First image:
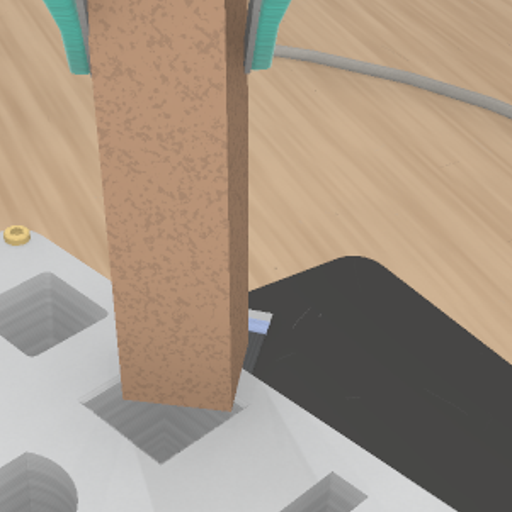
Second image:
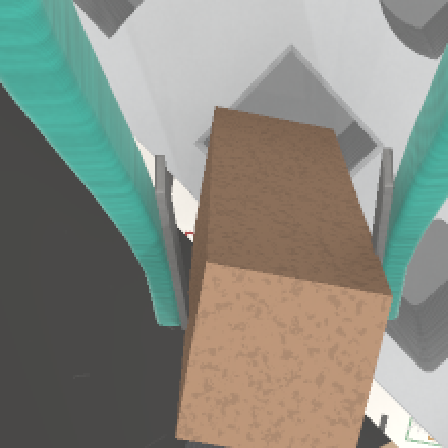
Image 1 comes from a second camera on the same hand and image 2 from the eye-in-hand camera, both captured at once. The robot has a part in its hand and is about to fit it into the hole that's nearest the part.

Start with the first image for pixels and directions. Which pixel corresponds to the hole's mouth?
[163, 402]
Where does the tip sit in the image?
[187, 369]
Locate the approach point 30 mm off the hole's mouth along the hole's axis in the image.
[165, 282]
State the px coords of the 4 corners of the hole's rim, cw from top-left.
[83, 400], [165, 350], [243, 404], [161, 459]
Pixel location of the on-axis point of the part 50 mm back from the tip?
[177, 154]
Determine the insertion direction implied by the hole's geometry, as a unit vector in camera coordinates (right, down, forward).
[-0.01, 0.79, 0.61]
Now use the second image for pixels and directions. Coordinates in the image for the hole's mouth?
[289, 144]
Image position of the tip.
[263, 178]
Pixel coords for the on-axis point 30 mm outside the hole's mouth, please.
[285, 182]
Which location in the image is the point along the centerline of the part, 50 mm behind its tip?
[270, 251]
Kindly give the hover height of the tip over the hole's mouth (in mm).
5 mm
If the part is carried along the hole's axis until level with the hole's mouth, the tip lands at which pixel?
[264, 172]
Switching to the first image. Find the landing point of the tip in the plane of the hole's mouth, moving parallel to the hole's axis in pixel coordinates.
[186, 386]
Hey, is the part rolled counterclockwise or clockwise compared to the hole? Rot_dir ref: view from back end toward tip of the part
counterclockwise
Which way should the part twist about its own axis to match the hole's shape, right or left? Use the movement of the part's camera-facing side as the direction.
left
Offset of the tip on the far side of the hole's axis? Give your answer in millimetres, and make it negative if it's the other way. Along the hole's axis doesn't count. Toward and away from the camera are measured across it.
5
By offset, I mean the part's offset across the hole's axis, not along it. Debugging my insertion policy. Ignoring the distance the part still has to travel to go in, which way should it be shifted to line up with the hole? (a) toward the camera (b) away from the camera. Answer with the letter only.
a
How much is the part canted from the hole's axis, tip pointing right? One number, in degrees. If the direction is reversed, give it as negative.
3
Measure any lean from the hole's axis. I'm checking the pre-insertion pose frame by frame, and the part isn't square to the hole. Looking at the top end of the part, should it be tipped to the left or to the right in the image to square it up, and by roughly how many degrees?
To the right, about 3°
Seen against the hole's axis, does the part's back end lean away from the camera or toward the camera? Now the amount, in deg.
toward, 1 degree
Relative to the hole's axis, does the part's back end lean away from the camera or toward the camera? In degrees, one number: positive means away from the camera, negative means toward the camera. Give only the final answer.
-1
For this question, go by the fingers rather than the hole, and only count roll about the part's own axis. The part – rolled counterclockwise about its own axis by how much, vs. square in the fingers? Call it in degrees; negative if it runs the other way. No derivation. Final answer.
-13
